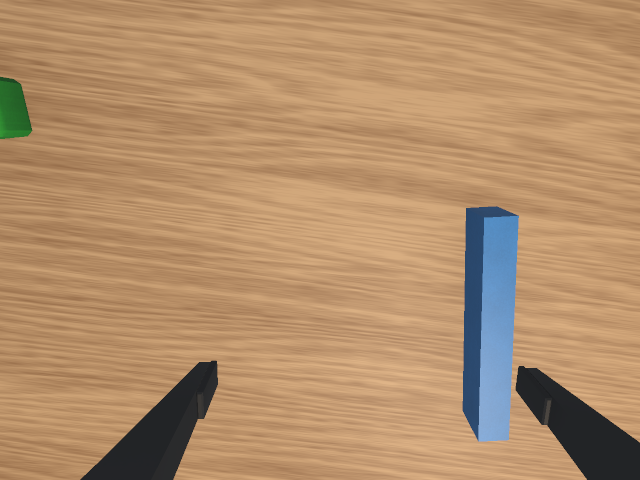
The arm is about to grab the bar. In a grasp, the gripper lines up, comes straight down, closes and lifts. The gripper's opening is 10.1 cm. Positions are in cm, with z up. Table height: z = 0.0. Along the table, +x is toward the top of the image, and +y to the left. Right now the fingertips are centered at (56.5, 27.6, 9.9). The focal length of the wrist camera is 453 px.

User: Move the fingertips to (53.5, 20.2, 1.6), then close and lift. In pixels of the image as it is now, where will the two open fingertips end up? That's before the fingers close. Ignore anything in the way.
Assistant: (393, 341) and (583, 345)

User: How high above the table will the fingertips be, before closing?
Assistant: 1.6 cm

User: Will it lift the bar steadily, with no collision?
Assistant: Yes.

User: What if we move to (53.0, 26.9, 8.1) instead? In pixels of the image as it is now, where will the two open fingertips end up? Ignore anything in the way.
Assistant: (249, 428) and (503, 432)

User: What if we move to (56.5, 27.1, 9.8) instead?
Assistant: (231, 370) and (527, 375)
